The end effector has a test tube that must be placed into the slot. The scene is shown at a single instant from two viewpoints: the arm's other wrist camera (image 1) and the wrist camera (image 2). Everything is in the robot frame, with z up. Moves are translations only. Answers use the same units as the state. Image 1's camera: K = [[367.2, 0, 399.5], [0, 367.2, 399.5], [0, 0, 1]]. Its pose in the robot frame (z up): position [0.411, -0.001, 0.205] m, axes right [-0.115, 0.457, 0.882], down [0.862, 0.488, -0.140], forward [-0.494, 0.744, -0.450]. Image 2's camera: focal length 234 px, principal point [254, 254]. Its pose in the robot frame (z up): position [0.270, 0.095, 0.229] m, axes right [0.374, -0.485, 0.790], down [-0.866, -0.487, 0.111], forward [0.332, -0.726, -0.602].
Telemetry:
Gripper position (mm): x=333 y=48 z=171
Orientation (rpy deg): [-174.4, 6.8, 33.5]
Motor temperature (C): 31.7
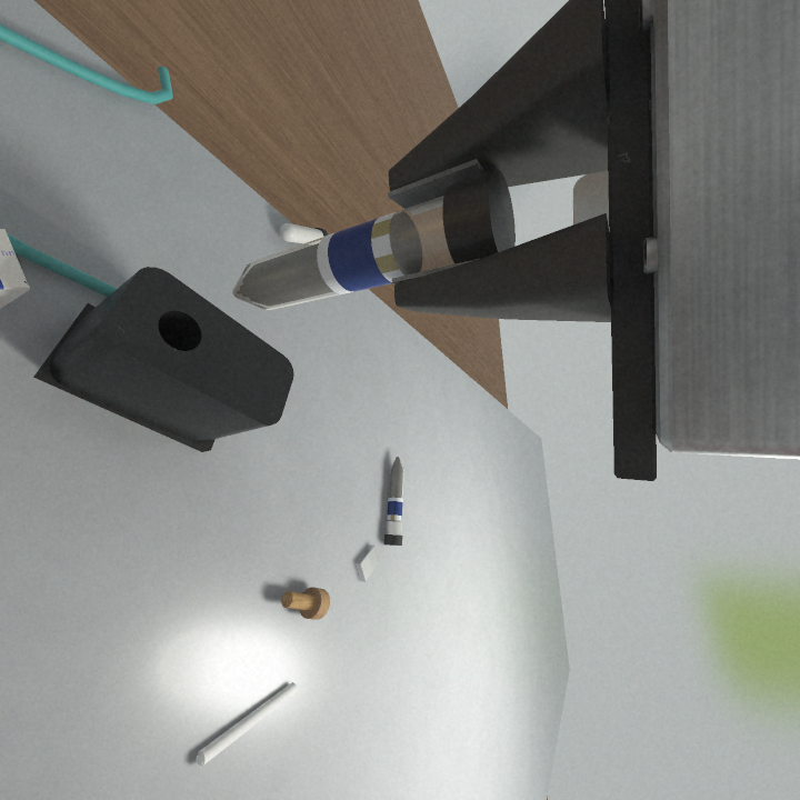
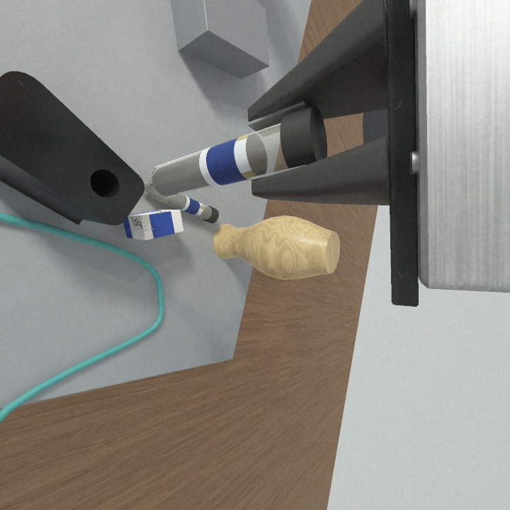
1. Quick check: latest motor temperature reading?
31.7 C

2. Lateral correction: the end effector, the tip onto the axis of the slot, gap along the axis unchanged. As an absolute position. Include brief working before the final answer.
Now at x=333 y=48 z=171
Move by x=0 y=2 z=0
x: 333 + 0 = 333
y: 48 + 2 = 50
z: 171 + 0 = 171
=> x=333 y=50 z=171

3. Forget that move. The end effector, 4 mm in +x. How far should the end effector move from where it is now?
x=4 y=0 z=0
